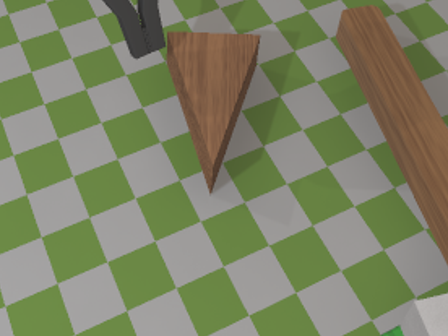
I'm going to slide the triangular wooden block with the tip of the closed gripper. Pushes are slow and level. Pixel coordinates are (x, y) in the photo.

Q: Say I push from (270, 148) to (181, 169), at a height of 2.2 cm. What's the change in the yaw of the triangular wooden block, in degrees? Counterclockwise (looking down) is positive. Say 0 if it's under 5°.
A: -26
